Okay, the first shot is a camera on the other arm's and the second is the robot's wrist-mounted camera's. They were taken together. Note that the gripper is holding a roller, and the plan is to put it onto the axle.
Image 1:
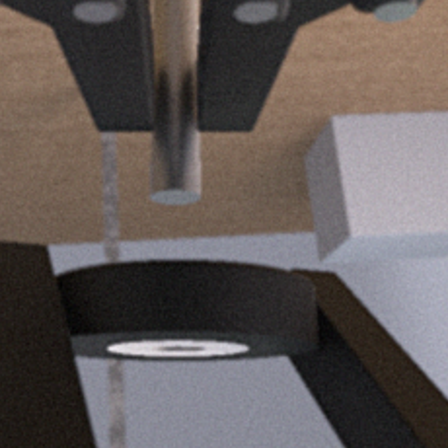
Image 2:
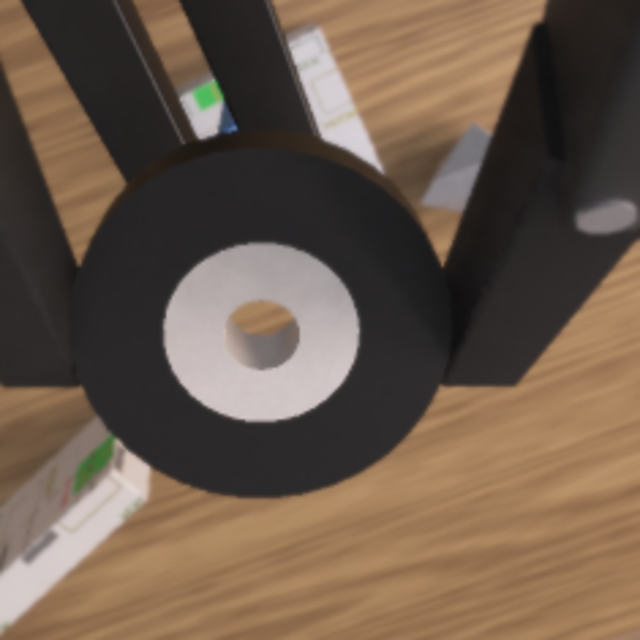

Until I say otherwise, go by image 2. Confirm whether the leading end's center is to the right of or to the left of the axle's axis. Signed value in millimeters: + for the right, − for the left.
1.5

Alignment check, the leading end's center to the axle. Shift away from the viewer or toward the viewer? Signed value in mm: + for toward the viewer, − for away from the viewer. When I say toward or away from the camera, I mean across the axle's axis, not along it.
2.3

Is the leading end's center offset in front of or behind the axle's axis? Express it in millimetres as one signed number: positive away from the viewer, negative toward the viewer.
2.3
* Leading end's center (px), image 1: [178, 286]
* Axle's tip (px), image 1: [175, 197]
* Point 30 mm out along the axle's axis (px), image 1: [175, 388]
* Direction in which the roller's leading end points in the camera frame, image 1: [0.00, -0.91, 0.41]
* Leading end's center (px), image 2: [261, 302]
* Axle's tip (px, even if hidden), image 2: [250, 246]
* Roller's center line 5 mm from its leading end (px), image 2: [261, 318]
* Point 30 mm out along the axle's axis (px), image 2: [247, 338]
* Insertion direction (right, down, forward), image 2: [-0.03, -0.38, 0.93]
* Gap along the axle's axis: 14.2 mm
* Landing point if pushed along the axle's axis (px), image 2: [261, 262]
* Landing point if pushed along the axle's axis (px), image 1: [178, 202]

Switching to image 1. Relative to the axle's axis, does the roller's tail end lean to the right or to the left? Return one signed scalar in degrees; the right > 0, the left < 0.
0

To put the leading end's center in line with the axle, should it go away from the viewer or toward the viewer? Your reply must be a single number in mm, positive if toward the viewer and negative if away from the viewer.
2.7

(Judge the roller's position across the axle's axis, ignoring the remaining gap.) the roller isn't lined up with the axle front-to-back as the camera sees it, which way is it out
back, away from the camera
